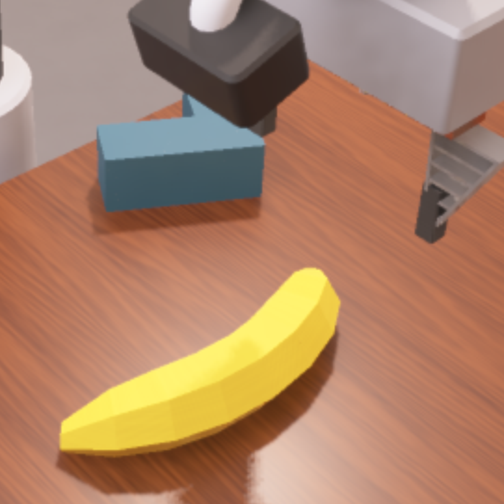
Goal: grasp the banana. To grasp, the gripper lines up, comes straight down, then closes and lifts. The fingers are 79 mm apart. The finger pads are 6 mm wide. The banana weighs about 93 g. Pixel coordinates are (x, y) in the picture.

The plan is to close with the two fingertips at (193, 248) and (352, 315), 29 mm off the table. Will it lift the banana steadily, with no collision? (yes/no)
no
